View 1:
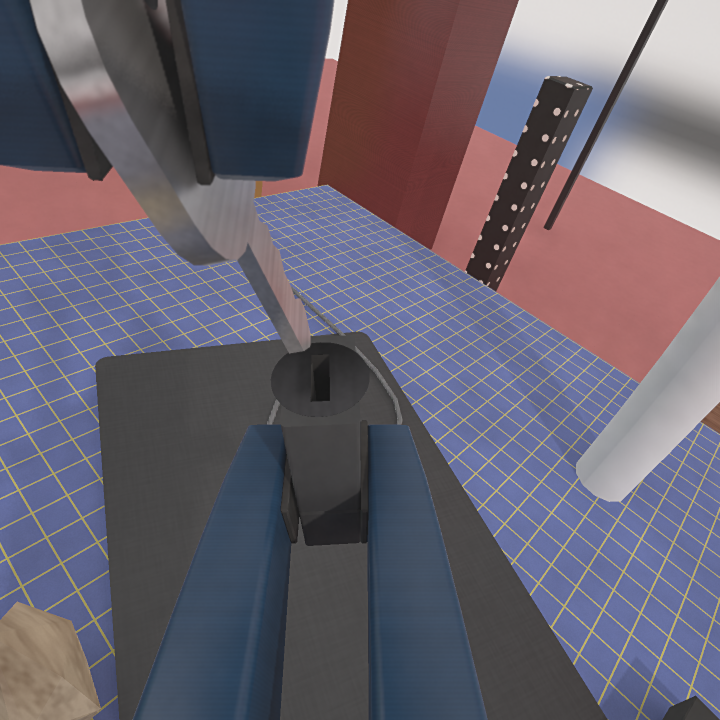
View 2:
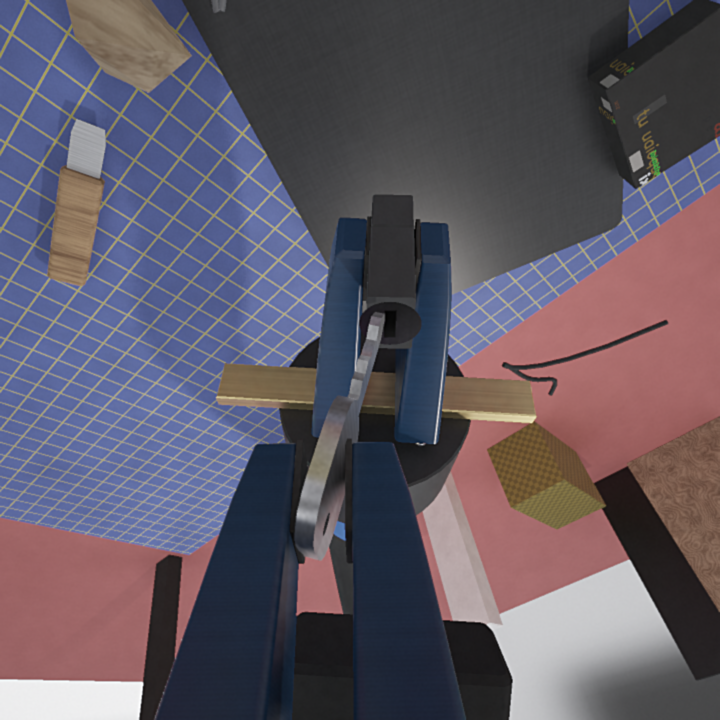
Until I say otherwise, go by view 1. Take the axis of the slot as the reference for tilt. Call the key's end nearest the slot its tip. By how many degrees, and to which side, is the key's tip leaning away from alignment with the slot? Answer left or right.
13 degrees, right

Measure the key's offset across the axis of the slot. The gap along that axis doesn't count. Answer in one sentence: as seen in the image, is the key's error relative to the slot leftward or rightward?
Its error is leftward.

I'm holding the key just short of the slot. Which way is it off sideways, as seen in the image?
Left.

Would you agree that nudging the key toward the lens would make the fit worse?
No

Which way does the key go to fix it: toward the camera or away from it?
Toward the camera, 5.4 mm.

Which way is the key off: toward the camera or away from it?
Away from the camera, 5.4 mm.

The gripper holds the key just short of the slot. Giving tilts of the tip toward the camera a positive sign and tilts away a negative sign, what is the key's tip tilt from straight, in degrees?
-6°

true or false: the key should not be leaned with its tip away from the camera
true
